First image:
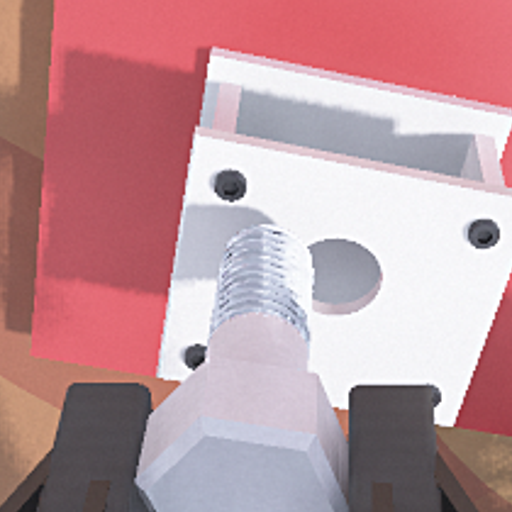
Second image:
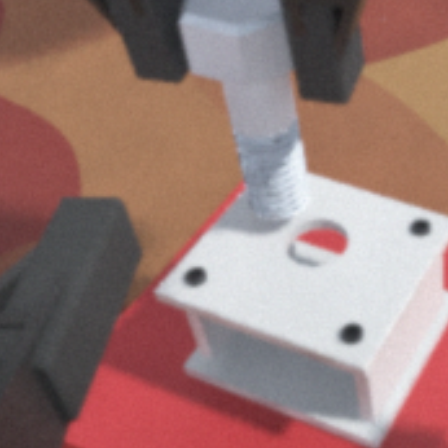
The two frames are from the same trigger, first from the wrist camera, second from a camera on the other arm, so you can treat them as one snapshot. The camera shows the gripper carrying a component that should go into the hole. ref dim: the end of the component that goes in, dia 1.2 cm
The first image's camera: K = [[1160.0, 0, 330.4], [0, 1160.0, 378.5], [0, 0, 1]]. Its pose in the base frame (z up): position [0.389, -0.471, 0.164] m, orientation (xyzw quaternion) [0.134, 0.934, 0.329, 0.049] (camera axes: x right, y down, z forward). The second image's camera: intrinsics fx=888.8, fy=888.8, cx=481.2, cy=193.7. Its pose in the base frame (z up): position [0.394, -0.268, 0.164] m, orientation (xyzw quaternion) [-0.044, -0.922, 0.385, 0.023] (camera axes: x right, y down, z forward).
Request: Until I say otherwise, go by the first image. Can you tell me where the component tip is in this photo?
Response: (267, 262)

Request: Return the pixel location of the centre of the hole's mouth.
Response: (335, 278)

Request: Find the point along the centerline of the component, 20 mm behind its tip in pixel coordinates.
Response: (258, 353)

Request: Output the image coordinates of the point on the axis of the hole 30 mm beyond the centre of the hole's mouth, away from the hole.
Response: (336, 425)

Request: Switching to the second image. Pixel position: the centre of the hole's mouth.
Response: (316, 242)

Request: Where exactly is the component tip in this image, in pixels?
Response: (279, 200)

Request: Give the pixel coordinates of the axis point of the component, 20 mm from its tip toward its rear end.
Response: (264, 119)

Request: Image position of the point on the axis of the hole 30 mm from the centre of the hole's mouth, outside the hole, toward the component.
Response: (295, 124)

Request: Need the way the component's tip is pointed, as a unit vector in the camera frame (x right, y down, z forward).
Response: [-0.01, 0.74, 0.67]

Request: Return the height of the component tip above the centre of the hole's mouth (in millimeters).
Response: 4.6

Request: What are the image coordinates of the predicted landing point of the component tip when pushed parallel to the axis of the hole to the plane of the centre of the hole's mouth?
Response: (283, 216)

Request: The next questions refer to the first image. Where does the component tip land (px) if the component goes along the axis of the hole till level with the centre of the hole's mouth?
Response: (268, 243)

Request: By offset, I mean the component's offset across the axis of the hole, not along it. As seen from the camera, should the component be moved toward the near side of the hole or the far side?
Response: far

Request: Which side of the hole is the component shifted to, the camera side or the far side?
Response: The camera side, 4.9 mm.

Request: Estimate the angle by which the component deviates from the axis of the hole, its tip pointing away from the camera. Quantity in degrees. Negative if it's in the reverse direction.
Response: 2

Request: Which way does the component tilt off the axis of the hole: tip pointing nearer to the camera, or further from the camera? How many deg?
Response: 2° further
